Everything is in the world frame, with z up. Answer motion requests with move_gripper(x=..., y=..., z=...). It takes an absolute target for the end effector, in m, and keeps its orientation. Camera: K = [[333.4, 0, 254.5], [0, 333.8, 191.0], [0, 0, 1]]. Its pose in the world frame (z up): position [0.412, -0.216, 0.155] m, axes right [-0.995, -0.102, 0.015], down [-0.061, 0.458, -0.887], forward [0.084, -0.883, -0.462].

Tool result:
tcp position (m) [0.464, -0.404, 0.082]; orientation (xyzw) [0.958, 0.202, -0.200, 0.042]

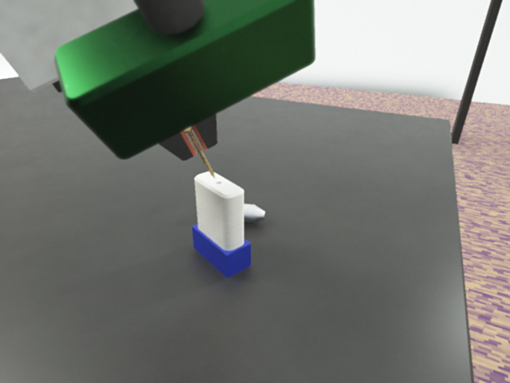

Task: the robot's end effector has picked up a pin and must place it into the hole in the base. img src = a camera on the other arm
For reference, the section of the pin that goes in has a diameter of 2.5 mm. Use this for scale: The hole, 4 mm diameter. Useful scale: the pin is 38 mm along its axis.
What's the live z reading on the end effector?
0.082
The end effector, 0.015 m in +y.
move_gripper(x=0.464, y=-0.389, z=0.082)
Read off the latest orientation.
[0.958, 0.202, -0.200, 0.042]
